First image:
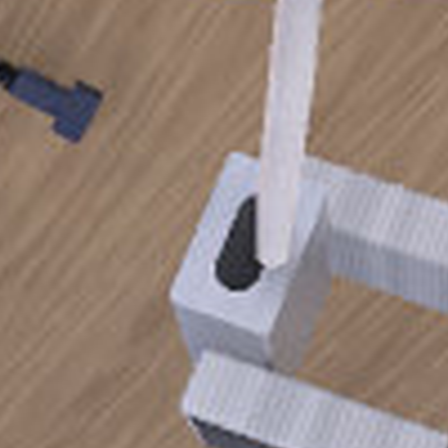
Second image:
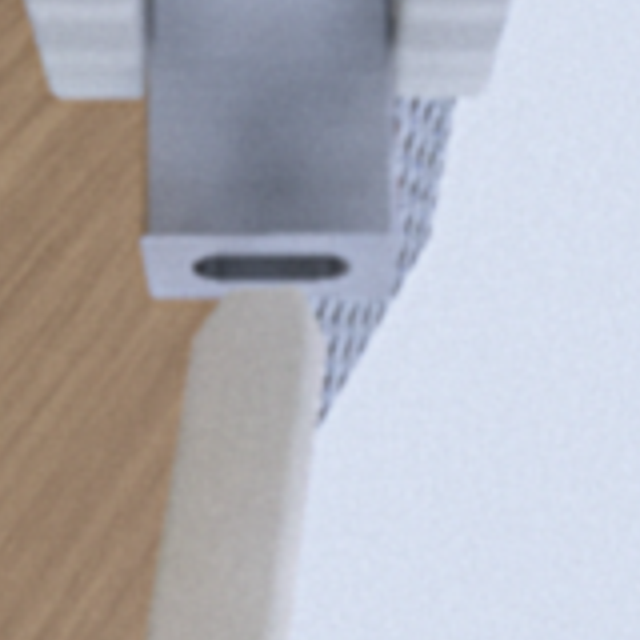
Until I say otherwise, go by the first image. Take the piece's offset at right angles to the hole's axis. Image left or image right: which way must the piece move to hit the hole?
Image left
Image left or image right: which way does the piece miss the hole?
Image right
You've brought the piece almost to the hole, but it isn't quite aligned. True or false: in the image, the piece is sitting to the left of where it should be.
False
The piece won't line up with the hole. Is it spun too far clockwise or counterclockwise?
It's spun 21° too far counterclockwise.
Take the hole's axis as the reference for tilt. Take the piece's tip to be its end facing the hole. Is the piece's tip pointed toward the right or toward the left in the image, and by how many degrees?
Toward the left, 6°
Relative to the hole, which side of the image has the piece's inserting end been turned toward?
Left
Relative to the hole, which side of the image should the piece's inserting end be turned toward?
Right
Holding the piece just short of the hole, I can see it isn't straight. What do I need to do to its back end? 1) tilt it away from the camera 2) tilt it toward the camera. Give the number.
2
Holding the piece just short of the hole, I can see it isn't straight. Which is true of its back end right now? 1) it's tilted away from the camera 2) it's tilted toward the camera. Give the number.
1
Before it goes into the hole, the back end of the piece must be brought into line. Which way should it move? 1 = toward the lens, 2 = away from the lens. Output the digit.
1
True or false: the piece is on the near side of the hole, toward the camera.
True
